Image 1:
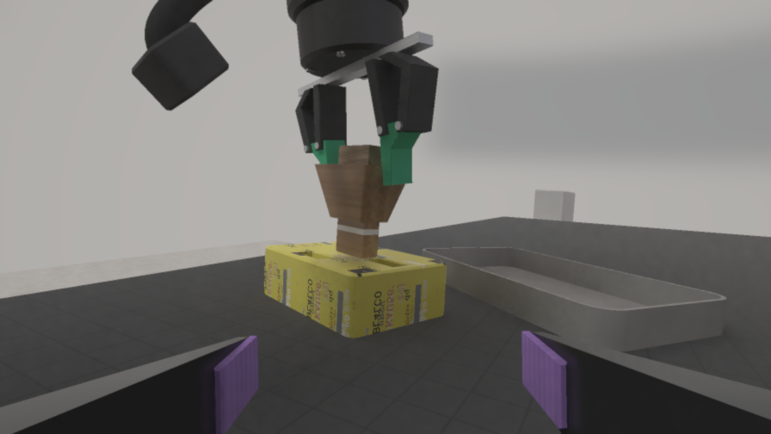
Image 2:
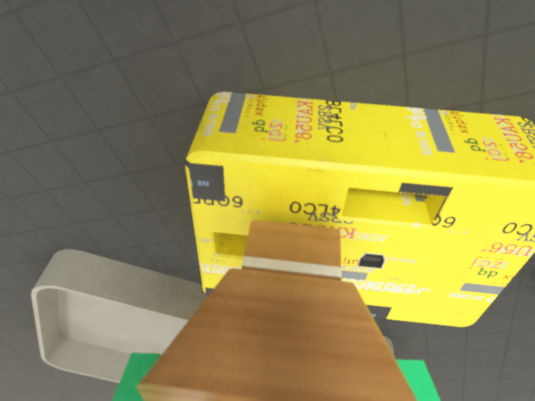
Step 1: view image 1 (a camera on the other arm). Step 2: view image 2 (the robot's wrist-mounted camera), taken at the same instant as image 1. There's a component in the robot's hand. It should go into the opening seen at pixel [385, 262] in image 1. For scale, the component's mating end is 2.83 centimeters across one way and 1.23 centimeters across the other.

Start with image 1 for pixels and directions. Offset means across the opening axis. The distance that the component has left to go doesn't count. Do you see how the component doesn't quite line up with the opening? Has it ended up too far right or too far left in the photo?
It's ended up too far left.
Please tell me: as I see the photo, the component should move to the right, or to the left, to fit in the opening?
To the right
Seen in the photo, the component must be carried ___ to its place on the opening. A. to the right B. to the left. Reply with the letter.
A
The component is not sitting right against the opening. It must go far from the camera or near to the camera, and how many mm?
Near to the camera, by 1.9 mm.
